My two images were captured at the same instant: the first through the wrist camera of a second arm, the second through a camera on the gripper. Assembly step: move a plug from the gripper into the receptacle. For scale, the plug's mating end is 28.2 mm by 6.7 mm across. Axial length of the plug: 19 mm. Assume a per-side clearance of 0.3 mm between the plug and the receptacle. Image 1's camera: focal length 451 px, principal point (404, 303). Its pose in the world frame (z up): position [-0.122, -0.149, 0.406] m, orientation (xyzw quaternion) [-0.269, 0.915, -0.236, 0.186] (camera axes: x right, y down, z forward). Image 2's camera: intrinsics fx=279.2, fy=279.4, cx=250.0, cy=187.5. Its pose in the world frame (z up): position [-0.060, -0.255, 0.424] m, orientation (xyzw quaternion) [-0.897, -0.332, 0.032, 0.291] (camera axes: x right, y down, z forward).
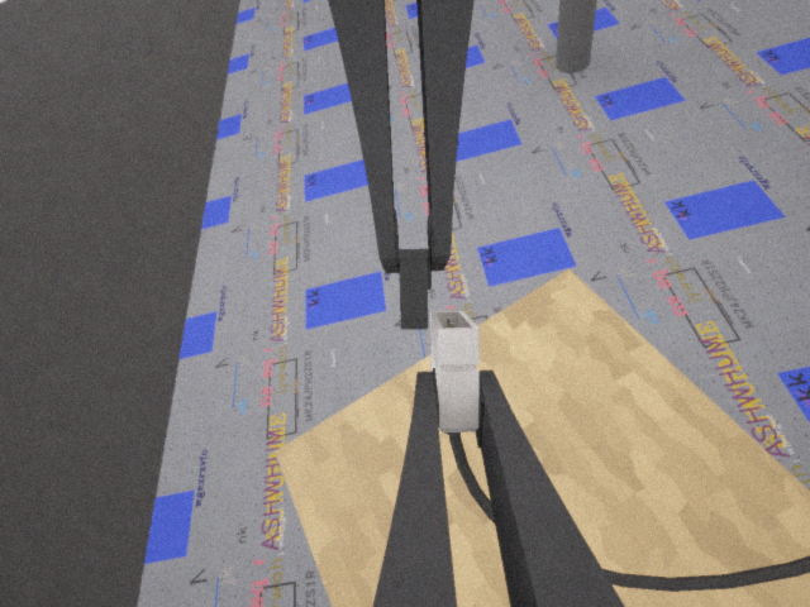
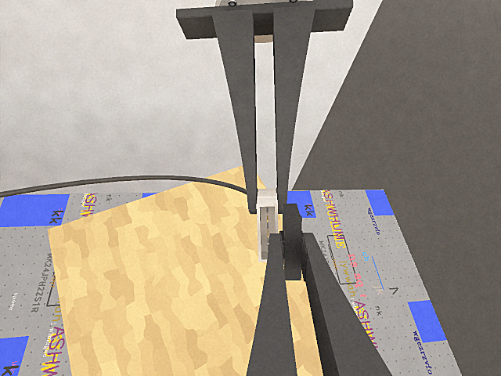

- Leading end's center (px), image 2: (289, 230)
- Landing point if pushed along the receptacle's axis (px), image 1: (413, 321)
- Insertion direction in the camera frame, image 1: [0.02, 0.99, 0.12]
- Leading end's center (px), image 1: (413, 320)
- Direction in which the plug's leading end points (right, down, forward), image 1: [0.02, 0.99, 0.12]
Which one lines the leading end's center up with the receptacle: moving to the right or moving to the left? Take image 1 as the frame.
Right
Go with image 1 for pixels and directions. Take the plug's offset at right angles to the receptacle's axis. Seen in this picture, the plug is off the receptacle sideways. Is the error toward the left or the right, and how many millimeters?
Toward the left, 10 mm
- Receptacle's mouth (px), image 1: (451, 319)
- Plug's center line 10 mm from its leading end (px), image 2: (291, 239)
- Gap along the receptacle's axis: 0 mm
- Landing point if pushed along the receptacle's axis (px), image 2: (289, 230)
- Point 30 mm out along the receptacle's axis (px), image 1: (450, 208)
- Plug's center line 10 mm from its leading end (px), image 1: (412, 283)
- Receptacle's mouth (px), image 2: (267, 233)
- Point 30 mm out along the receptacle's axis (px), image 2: (268, 267)
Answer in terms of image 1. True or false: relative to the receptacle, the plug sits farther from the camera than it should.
False
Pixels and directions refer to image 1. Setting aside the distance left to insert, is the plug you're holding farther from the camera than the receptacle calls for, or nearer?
Nearer
